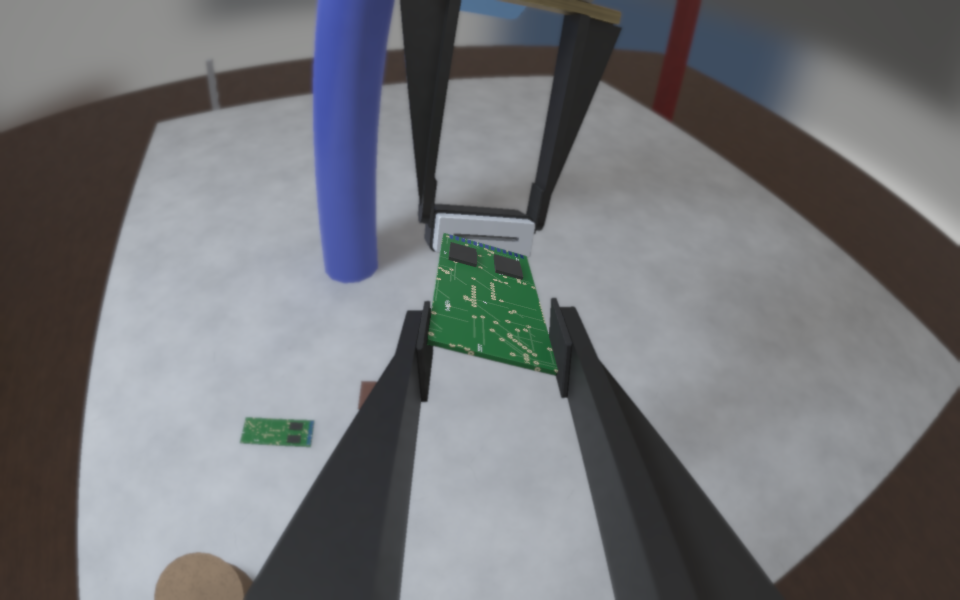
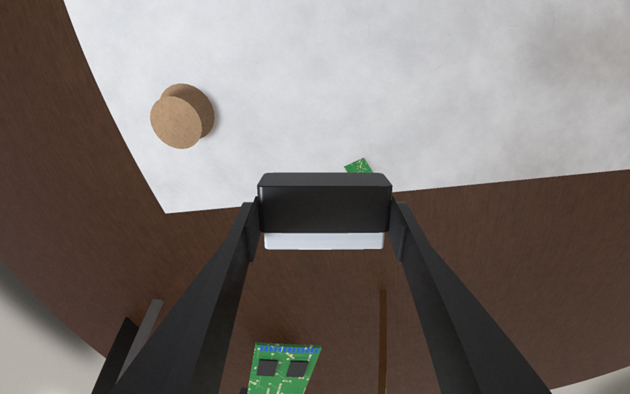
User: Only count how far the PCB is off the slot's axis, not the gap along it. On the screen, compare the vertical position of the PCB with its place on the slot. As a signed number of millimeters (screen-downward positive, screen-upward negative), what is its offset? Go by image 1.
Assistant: -10 mm
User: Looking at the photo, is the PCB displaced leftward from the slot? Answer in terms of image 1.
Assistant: Yes
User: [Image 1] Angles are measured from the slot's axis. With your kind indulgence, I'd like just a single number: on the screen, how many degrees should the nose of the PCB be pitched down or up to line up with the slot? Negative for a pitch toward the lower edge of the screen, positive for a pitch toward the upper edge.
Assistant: -5°
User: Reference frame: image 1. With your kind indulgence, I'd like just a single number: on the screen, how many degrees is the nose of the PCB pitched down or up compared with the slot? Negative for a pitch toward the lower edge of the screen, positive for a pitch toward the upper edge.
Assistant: +5°
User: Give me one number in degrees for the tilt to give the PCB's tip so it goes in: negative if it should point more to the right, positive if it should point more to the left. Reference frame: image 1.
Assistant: +13°
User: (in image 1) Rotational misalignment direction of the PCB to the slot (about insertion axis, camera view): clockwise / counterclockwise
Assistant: clockwise
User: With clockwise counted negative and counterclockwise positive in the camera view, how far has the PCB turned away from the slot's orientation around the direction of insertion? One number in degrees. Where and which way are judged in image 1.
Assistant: -9°
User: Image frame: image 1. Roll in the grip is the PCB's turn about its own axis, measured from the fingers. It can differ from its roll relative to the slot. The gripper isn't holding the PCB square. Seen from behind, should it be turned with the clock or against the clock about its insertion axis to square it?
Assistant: It should be turned against the clock.
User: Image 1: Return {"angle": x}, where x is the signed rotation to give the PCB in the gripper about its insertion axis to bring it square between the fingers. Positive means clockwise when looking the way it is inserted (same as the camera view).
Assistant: {"angle": -18}
